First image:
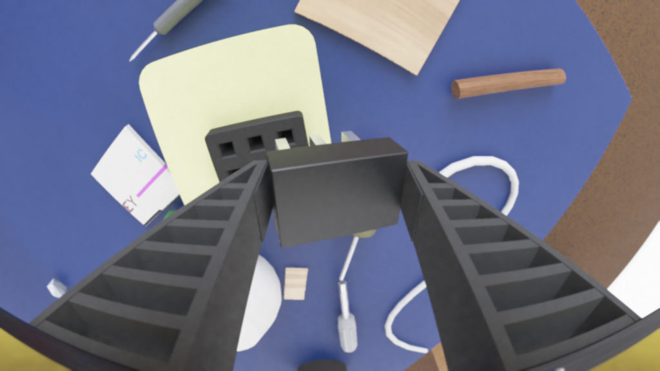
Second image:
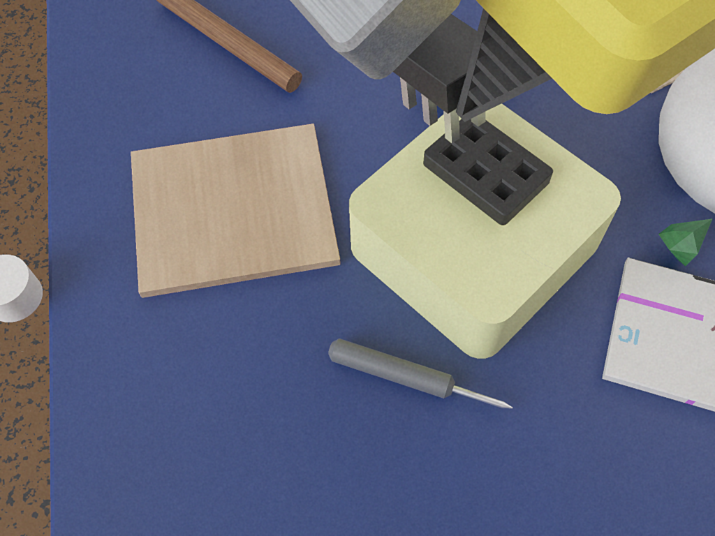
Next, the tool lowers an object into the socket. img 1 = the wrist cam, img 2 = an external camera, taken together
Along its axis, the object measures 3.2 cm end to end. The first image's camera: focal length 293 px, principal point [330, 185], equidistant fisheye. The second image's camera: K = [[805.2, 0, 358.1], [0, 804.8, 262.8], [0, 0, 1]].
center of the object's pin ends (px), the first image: [314, 154]
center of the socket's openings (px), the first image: [259, 157]
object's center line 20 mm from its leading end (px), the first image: [331, 181]
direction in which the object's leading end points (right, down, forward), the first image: [-0.29, -0.49, 0.82]
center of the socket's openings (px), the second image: [488, 161]
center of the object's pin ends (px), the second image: [443, 113]
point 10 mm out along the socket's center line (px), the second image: [491, 144]
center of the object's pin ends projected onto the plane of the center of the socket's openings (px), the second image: [441, 128]
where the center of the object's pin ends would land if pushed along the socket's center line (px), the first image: [313, 145]
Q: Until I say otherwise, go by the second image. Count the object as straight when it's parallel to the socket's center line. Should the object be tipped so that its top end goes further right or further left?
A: right
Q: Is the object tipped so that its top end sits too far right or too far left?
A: left
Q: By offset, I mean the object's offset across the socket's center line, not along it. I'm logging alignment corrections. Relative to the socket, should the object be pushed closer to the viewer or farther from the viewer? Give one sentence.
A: It should be pushed closer to the viewer.
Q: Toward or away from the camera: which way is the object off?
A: Away from the camera
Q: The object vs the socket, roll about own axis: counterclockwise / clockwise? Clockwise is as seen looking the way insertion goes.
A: clockwise
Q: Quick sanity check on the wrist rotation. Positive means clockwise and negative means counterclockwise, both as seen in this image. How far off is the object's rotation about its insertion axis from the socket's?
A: 8°
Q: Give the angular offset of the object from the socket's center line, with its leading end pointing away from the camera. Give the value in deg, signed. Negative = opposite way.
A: -7
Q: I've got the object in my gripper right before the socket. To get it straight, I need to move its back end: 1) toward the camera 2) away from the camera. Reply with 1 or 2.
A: 1
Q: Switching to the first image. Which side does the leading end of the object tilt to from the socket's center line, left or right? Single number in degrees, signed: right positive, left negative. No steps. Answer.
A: -11
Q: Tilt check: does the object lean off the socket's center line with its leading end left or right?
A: left
